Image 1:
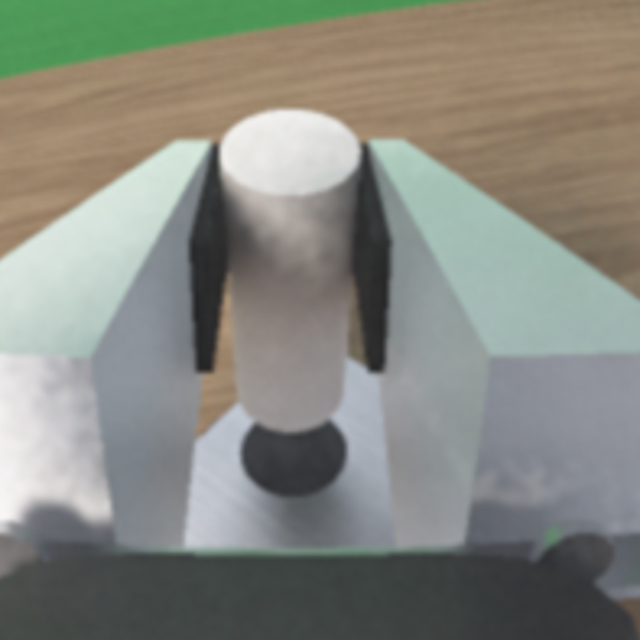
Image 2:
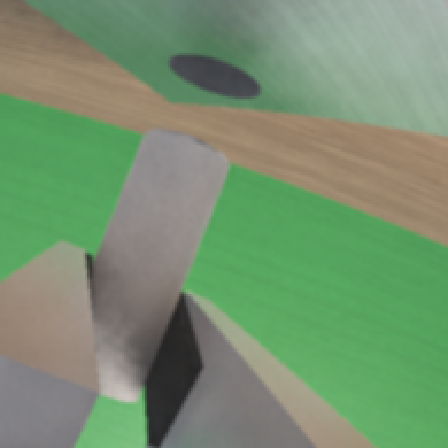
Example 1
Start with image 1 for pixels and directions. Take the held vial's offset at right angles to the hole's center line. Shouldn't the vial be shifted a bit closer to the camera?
Yes
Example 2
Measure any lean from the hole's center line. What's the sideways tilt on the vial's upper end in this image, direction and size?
Right, 2°
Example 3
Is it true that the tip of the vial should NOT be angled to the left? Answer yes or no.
yes
